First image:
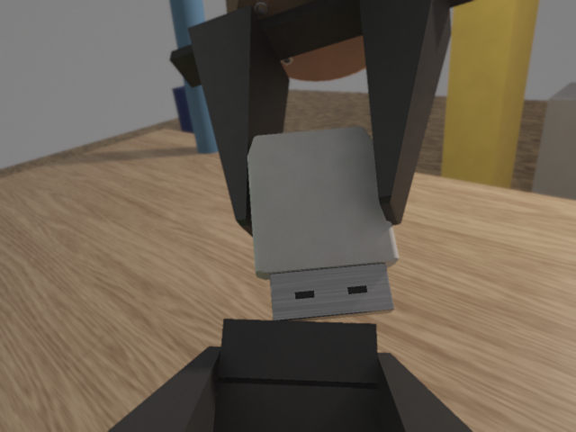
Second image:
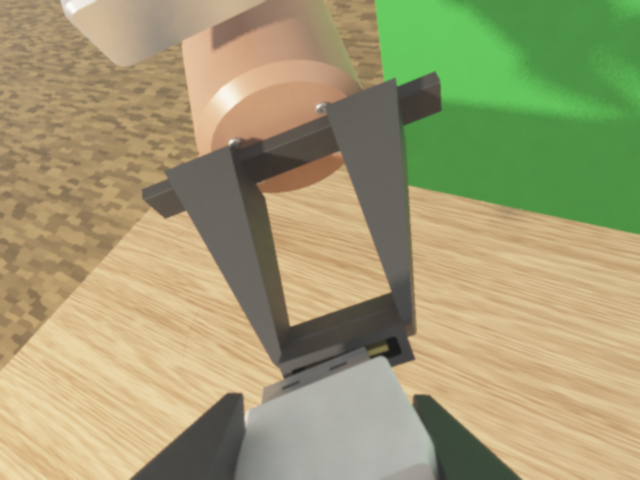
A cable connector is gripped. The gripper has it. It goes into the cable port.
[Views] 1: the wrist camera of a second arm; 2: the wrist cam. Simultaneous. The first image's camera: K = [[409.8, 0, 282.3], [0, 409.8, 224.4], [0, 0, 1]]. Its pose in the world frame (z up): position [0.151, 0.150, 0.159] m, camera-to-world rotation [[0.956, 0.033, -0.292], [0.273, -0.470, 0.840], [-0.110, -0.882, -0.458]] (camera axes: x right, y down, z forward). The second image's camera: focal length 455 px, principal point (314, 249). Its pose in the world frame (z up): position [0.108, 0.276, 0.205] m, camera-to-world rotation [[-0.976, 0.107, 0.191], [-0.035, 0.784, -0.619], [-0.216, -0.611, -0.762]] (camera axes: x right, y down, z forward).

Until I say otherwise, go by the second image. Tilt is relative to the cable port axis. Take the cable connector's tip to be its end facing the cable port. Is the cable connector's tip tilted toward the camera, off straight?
No.
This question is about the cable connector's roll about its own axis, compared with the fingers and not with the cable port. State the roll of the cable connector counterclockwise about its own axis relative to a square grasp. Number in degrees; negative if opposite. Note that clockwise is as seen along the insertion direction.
21.5
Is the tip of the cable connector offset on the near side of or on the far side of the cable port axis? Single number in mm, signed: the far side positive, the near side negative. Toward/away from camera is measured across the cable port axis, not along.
3.3
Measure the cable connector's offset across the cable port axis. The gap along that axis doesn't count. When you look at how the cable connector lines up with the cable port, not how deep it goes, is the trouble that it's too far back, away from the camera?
Yes
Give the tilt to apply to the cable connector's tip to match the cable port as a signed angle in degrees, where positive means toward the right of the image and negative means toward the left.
+6.7°
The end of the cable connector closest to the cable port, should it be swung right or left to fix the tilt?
It should be swung right.
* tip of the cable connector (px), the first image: (333, 317)
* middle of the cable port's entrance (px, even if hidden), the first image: (299, 324)
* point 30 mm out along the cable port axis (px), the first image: (301, 212)
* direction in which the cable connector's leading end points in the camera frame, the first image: [0.09, 0.92, -0.38]
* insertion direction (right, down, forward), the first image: [-0.04, 0.93, -0.38]
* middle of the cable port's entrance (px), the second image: (345, 362)
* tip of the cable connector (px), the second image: (316, 374)
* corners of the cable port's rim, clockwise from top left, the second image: (290, 370), (396, 335), (402, 354), (297, 387)
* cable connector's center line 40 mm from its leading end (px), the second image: (330, 467)
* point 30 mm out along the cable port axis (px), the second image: (346, 426)
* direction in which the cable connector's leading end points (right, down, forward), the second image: [-0.06, -0.15, 0.99]
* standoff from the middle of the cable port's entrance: 2.0 mm
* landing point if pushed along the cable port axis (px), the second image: (317, 371)
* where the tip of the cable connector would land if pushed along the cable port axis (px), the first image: (333, 325)
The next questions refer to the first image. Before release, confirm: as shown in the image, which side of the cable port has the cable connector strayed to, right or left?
Right
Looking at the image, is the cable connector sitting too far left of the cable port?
No
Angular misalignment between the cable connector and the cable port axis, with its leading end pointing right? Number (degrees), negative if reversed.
7.4
